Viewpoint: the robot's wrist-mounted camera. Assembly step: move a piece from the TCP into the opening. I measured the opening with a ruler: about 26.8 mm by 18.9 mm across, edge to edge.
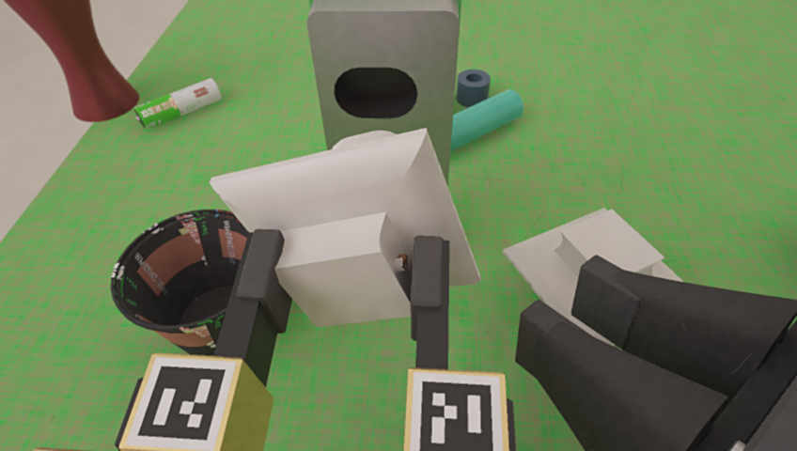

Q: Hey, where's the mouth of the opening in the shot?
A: (375, 94)
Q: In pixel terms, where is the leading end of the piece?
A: (370, 154)
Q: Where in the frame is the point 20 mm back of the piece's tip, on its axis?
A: (361, 203)
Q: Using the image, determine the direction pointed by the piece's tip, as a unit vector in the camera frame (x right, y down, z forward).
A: [0.08, -0.74, 0.67]
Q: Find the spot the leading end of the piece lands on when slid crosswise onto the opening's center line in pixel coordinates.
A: (369, 144)
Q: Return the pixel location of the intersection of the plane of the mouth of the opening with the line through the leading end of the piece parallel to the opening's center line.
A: (376, 103)
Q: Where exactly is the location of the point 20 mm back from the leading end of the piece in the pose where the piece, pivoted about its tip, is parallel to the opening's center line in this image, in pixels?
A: (364, 203)
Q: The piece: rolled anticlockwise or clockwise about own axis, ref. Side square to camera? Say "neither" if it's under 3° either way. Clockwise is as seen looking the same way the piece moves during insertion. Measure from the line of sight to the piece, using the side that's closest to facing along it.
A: Anticlockwise
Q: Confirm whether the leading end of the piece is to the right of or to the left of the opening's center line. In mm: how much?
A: Right, 1 mm
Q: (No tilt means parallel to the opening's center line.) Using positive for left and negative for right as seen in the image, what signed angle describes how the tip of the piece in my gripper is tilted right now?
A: -2°
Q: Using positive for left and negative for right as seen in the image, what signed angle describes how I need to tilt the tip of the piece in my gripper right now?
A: 2°
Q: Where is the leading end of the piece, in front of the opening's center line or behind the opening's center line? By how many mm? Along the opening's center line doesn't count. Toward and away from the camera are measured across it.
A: Behind, 3 mm
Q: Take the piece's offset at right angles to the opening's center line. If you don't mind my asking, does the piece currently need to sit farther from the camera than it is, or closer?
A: closer
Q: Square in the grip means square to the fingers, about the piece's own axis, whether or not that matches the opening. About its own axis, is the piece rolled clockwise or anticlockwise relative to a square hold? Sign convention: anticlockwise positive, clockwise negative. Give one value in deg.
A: 18
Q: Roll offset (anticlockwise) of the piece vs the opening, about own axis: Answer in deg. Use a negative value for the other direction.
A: 18
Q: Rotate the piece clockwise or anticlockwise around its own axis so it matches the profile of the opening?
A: Clockwise
